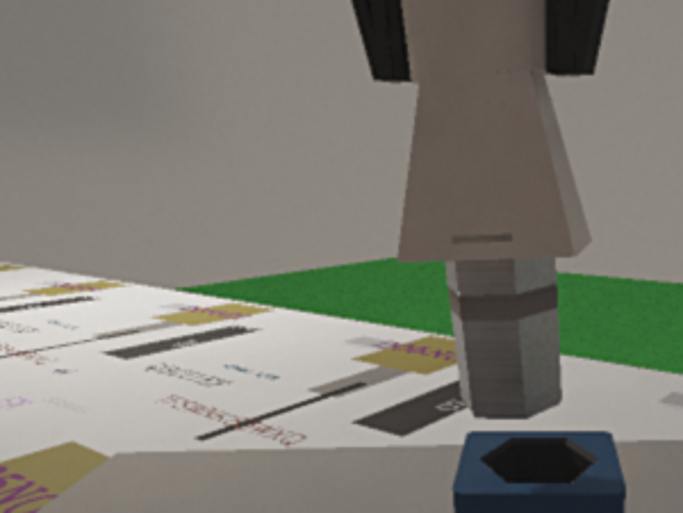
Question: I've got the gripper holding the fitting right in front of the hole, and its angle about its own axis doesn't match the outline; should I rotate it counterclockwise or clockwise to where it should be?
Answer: Rotate it 12.5° counterclockwise.

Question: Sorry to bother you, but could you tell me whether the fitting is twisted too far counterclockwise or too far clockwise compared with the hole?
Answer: Clockwise

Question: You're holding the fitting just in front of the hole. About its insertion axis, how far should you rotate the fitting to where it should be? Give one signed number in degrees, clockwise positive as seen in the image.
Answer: -12.5°

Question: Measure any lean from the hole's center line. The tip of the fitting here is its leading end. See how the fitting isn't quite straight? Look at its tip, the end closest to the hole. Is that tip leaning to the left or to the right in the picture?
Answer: Right

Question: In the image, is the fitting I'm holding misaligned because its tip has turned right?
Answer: Yes

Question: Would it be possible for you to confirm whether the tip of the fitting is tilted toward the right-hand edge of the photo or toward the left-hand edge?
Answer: It is tilted toward the right-hand edge.

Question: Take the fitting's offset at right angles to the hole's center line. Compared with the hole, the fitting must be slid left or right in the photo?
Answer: Right

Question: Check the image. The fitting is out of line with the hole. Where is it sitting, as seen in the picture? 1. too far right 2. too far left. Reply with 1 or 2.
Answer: 2

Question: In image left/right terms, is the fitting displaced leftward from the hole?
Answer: Yes
